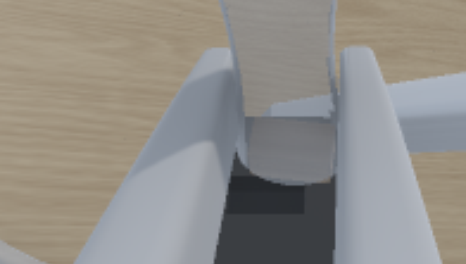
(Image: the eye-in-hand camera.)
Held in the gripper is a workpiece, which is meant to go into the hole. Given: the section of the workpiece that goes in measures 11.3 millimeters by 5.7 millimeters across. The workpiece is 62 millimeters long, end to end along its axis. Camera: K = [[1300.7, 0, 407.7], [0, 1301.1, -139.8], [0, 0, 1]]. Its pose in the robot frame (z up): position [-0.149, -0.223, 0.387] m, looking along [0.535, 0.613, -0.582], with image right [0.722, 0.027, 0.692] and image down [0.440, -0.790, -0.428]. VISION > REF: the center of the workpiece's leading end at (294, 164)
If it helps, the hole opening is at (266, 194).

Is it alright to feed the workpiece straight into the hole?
Not yet. Tilt the workpiece's back end 3.0° right, pivoting on its tip. Turn it 7.2° counterclockwise, as seen from its back end. Shift the workpiece 4.0 mm left. Then slide it straight in.

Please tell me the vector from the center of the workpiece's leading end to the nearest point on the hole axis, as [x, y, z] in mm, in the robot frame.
[-3.1, -0.3, -2.5]

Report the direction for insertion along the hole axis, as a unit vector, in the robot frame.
[0.63, 0.00, -0.78]

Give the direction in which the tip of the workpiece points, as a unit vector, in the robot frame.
[0.67, 0.03, -0.74]

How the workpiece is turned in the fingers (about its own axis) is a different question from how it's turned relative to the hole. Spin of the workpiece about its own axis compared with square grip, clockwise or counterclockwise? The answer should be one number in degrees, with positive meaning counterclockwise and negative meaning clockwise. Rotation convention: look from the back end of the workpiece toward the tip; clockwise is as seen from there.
-7.2

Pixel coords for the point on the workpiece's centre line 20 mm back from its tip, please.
(287, 103)

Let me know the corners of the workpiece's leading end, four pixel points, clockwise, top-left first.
(265, 146), (327, 153), (323, 183), (260, 176)

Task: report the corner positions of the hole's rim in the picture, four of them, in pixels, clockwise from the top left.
(228, 175), (305, 175), (304, 214), (226, 213)

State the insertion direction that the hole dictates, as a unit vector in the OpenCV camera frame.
[-0.08, 0.61, 0.79]

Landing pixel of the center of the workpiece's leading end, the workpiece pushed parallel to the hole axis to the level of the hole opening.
(293, 194)

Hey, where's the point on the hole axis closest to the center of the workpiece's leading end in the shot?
(266, 165)

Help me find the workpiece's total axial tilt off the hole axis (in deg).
3.4°
